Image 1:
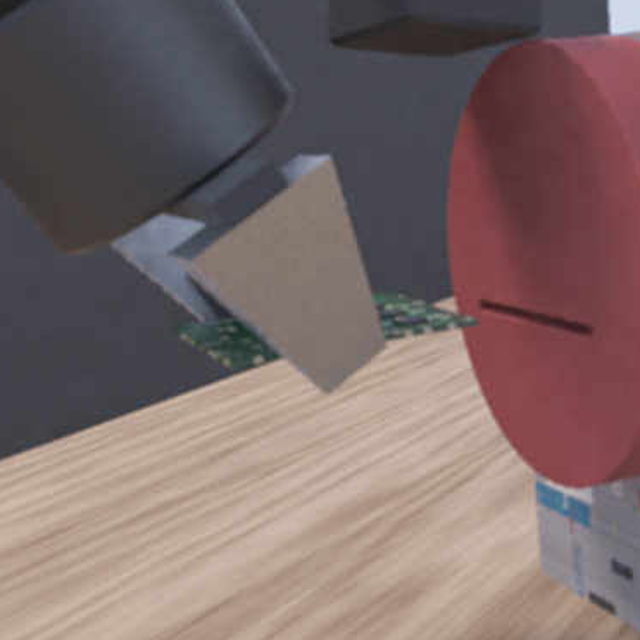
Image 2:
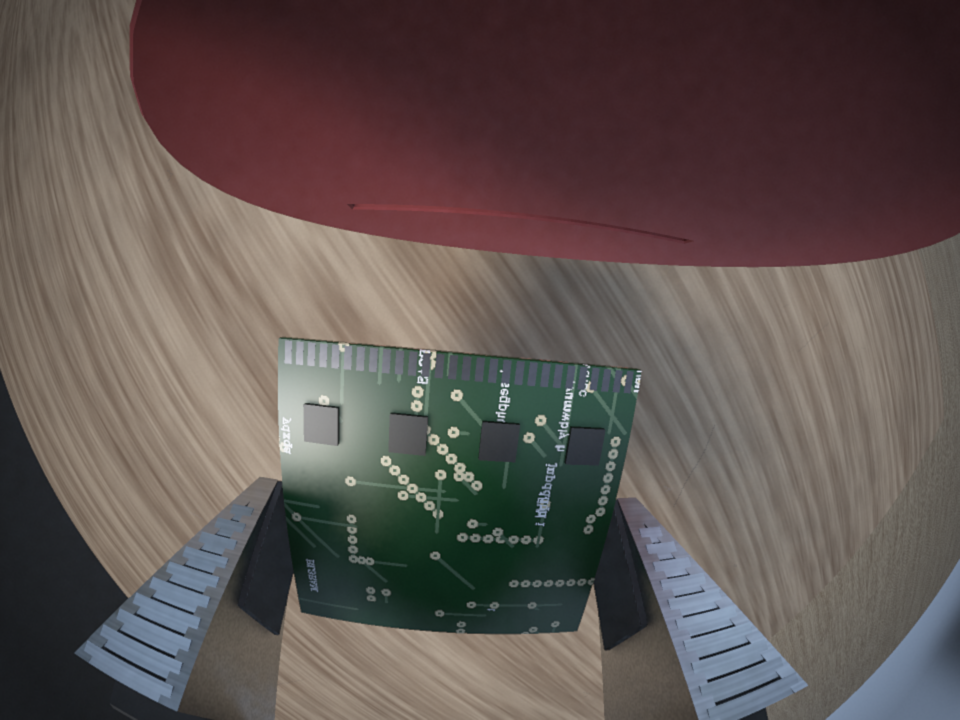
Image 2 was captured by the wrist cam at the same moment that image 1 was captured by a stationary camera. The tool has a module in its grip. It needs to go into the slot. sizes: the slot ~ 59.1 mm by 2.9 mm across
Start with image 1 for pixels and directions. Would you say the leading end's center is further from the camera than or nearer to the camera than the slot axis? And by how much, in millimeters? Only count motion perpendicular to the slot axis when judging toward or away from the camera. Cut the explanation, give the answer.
further, 9.0 mm
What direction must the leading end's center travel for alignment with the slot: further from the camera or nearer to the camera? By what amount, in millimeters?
nearer, 9.0 mm
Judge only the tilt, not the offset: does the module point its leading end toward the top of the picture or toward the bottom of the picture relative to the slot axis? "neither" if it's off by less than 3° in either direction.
neither
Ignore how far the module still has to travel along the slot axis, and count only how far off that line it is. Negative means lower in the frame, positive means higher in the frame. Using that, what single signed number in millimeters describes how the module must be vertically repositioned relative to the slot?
-5.8 mm
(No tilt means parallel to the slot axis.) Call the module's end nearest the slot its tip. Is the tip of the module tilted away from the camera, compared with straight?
No
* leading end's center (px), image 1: (430, 307)
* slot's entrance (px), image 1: (531, 317)
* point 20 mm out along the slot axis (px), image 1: (457, 328)
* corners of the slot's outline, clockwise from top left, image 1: (479, 299), (591, 326), (592, 338), (480, 310)
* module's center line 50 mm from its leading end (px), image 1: (228, 341)
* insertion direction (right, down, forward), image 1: [0.88, -0.17, 0.43]
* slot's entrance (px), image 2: (531, 216)
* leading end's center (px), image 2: (461, 352)
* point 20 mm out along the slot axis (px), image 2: (523, 338)
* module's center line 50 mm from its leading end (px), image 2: (440, 608)
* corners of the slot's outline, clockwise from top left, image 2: (349, 204), (692, 240), (683, 243), (353, 209)
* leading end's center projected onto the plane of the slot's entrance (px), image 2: (472, 204)
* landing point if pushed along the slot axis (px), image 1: (512, 296)
